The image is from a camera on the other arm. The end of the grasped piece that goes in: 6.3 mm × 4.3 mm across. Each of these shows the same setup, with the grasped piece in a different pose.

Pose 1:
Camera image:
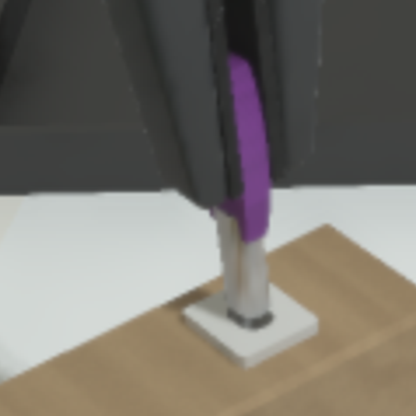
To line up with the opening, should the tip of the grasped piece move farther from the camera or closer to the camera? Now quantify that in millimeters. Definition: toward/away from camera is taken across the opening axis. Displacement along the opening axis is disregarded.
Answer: 0.0 mm

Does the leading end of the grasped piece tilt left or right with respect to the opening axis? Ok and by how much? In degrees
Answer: 0°

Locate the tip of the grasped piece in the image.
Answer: (248, 304)

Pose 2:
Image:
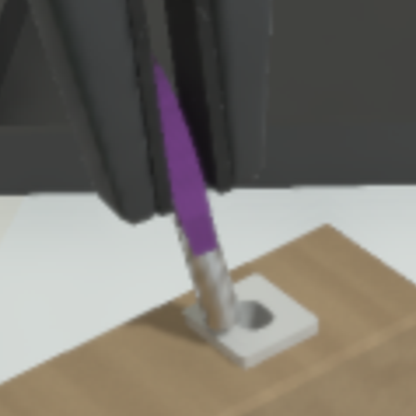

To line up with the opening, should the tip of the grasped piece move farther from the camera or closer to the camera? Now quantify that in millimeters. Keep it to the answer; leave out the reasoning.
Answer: farther, 1.8 mm

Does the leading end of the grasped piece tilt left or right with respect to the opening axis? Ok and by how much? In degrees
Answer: right, 8°

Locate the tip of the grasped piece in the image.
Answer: (222, 315)

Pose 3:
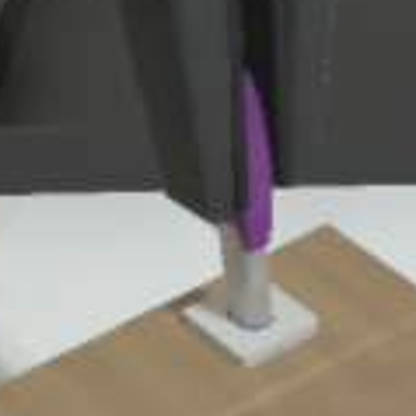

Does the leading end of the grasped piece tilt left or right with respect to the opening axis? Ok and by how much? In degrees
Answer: 0°

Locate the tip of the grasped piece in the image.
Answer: (251, 313)

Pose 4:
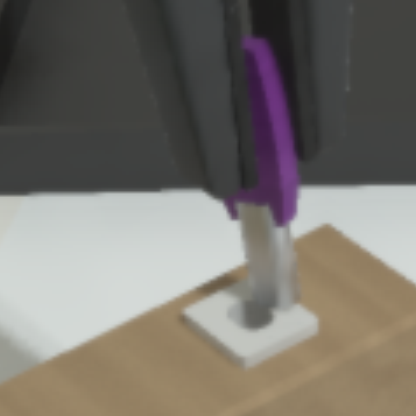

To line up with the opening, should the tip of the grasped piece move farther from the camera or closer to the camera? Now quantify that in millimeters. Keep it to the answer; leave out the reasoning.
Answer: closer, 2.1 mm

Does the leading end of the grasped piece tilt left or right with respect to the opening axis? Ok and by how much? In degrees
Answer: right, 3°

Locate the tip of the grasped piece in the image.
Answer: (277, 298)
